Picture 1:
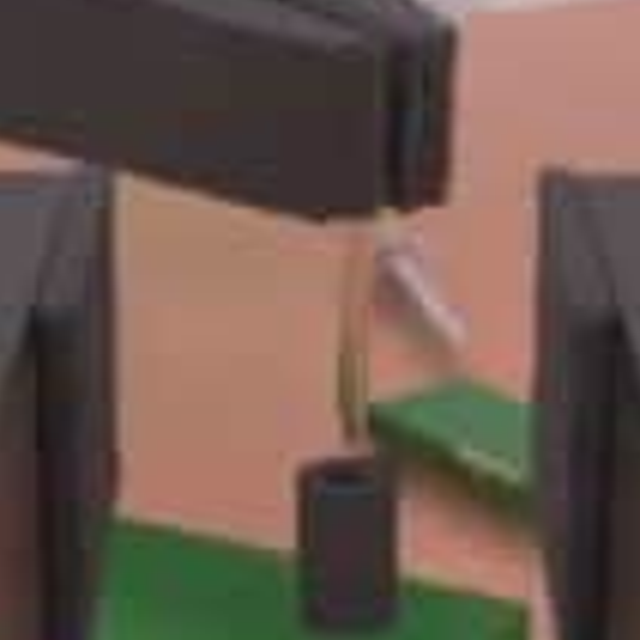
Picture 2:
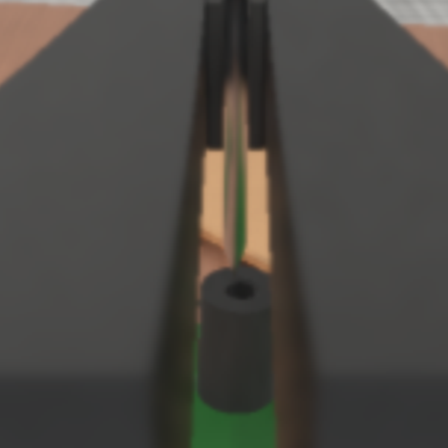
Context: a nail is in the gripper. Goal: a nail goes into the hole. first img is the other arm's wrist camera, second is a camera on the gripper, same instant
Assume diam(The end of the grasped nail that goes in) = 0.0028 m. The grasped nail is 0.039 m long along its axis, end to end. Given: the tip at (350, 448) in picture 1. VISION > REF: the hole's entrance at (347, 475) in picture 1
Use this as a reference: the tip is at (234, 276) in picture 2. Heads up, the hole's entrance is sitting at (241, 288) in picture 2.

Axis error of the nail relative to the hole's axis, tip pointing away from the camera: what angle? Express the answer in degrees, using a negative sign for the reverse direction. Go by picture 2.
-1
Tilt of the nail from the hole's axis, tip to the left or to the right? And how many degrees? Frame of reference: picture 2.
right, 2°
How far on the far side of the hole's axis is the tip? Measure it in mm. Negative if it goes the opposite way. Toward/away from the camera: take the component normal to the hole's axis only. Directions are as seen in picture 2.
-1
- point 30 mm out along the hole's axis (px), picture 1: (346, 167)
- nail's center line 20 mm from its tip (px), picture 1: (358, 245)
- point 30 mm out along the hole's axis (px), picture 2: (253, 58)
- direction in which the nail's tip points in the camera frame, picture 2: [-0.01, 0.95, 0.31]
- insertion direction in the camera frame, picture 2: [-0.05, 0.94, 0.33]
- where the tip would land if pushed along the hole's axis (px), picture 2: (234, 292)
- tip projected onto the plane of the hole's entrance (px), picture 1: (350, 470)
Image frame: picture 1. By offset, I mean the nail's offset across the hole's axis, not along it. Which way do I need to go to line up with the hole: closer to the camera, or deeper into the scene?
Closer to the camera.
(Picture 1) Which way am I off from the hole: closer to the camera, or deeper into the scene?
Deeper into the scene.
